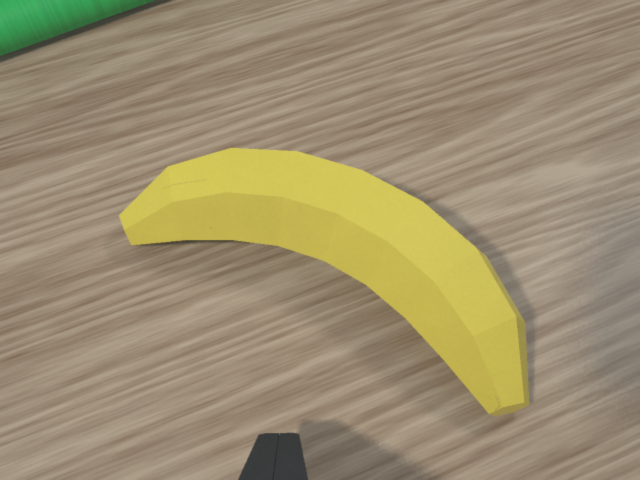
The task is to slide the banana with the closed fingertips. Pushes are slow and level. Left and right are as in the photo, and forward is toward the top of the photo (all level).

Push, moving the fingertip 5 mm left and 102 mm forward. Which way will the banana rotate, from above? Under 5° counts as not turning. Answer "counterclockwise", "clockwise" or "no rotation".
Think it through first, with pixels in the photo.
The push goes from (279, 442) to (273, 96).
In the photo, it goes mostly up.
The center of mass is at (337, 237). Projected to the push's height, it's at (338, 233).
The push's line passes left of the center of mass.
Pushing up, left of the center of mass, turns it clockwise.
Answer: clockwise
